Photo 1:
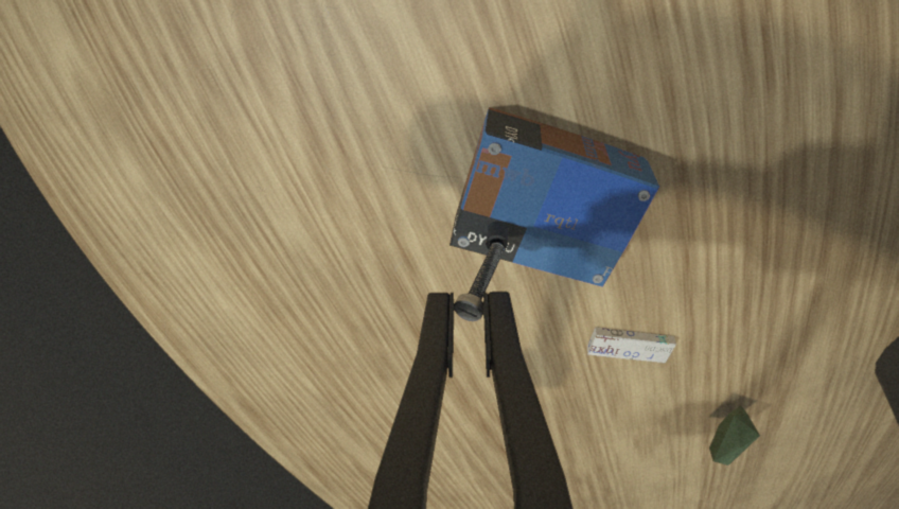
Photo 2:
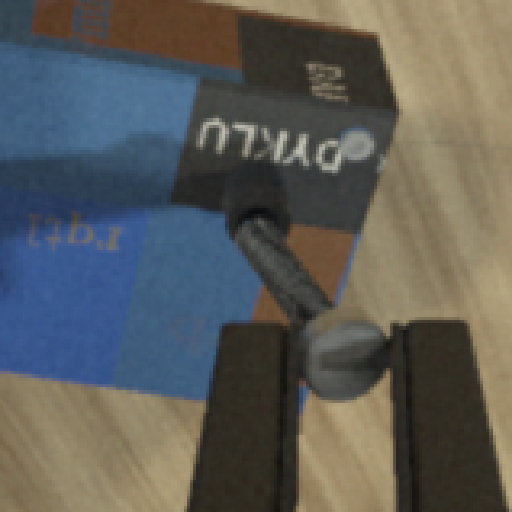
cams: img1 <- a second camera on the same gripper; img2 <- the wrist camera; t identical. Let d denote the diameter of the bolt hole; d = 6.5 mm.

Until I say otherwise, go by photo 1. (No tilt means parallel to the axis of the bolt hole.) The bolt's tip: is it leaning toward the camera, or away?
toward
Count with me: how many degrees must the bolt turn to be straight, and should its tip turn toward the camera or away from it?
7 degrees, away from the camera.
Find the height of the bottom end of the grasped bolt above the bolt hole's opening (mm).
3
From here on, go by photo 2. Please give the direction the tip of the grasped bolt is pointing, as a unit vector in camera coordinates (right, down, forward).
[-0.34, -0.41, 0.85]
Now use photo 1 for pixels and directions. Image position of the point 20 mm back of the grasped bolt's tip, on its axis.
(481, 281)
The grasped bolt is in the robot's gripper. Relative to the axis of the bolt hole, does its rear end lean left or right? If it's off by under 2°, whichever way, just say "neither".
Left
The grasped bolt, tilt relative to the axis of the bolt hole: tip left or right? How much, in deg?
15° right
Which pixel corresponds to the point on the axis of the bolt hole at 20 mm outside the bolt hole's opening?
(494, 275)
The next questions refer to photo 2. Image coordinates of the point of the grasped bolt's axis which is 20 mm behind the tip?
(304, 303)
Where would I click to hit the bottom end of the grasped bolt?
(255, 236)
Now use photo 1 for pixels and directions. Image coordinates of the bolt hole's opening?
(496, 244)
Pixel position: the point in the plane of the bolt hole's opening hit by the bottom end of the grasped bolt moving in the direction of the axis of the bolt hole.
(498, 244)
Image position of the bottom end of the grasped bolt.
(497, 247)
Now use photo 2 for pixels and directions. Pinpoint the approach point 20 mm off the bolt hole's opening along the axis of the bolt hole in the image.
(268, 311)
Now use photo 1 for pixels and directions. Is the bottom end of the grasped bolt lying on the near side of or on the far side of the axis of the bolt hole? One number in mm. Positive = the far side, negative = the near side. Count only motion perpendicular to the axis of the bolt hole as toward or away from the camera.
0
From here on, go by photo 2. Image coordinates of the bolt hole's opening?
(258, 225)
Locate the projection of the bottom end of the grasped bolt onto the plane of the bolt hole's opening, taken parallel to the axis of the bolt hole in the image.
(254, 226)
